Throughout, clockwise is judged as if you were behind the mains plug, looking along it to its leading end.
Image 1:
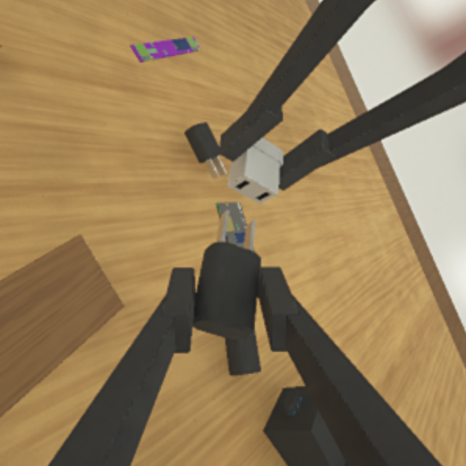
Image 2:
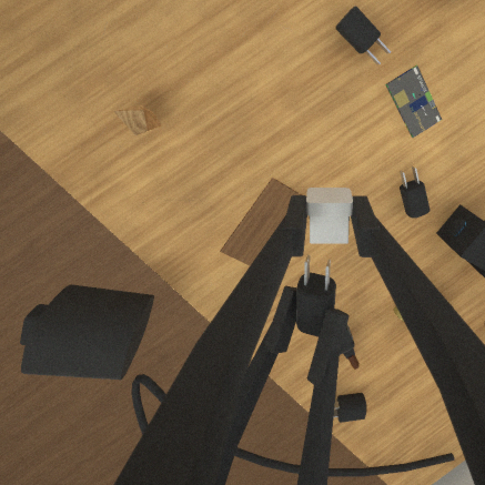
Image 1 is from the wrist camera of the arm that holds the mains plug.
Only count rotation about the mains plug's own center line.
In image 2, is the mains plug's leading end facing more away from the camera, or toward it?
toward
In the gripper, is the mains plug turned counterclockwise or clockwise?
clockwise
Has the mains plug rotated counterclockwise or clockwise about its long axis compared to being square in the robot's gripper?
clockwise
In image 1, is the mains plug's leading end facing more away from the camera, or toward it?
away
